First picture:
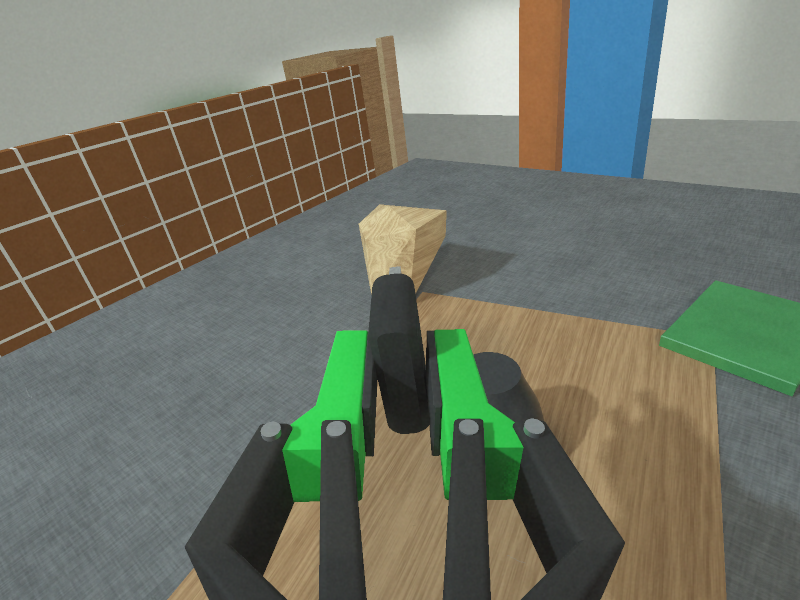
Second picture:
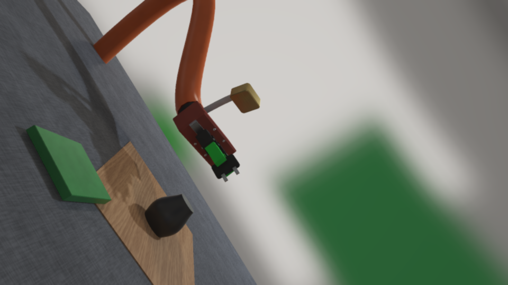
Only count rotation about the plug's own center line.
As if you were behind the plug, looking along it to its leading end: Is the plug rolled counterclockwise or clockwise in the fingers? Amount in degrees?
Counterclockwise, 7 degrees
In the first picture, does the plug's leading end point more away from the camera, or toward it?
Away
